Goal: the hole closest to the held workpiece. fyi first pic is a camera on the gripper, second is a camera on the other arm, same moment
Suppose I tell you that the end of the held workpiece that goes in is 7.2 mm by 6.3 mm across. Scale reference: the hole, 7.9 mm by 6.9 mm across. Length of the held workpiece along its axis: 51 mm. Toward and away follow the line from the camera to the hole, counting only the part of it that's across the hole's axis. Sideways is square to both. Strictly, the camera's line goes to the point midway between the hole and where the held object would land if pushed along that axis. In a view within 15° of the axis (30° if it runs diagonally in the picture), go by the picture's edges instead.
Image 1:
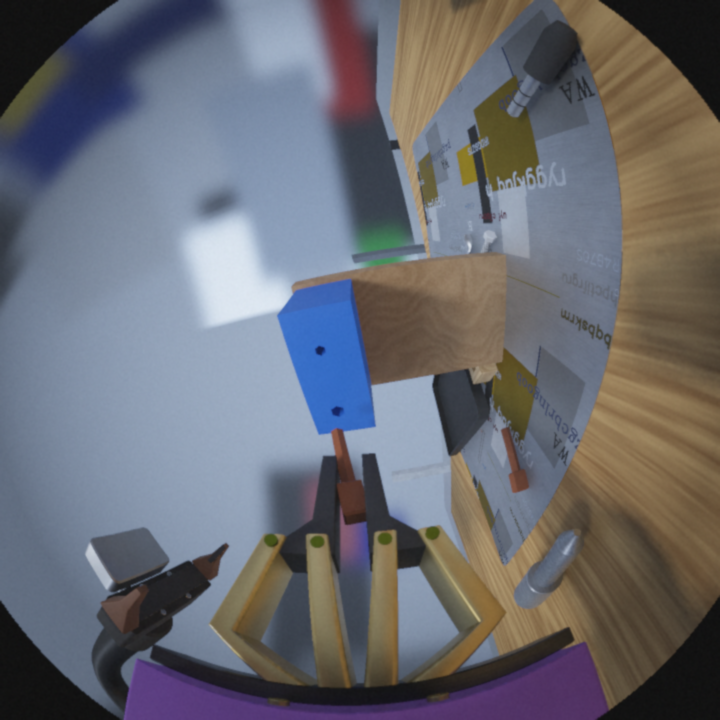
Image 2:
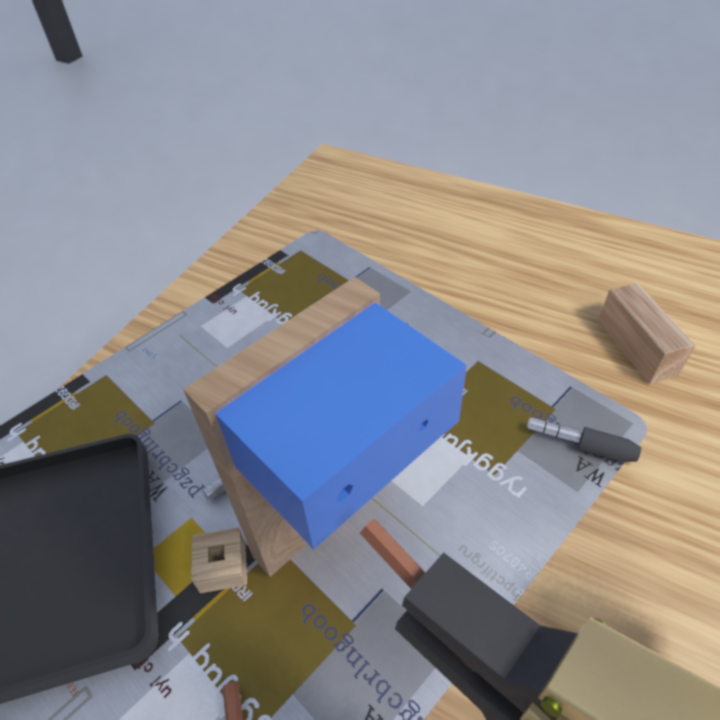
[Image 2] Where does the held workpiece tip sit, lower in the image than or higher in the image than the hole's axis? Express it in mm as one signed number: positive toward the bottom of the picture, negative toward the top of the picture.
2.5
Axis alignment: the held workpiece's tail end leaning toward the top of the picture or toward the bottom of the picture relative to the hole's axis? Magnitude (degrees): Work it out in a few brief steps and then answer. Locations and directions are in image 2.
Tip at (367, 526)
20 mm back along its center line: (413, 575)
If it were straight, that would be at (414, 571)
The difference has a component of 3.9 px toward the bottom of the picture
At about 3.43 px/mm, that's 3.9 / 3.43 = 1.1 mm
Its tail end leans asin(1.1 / 20) = 3° that way, so its tip points toward the top of the picture
Answer: 3° down
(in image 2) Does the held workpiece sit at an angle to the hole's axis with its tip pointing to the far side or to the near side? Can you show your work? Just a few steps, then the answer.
Tip at (367, 526)
20 mm back along its center line: (413, 575)
If it were straight, that would be at (414, 571)
The difference has a component of 2.9 px to the far side
At about 0.83 px/mm, that's 2.9 / 0.83 = 3.5 mm
Its tail end leans asin(3.5 / 20) = 10° that way, so its tip points to the near side
Answer: Near side
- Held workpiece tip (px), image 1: (337, 432)
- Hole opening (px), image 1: (337, 411)
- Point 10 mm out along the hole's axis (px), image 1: (337, 423)
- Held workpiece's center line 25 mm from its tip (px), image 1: (345, 469)
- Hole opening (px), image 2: (344, 493)
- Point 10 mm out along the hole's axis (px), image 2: (365, 513)
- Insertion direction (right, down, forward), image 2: [-0.69, -0.53, 0.50]
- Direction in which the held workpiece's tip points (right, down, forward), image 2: [-0.68, -0.64, 0.35]
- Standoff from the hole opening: 13.7 mm
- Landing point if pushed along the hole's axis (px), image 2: (338, 498)
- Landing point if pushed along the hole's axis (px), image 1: (338, 415)
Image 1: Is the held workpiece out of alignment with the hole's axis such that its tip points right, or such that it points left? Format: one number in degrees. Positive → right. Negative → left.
-10
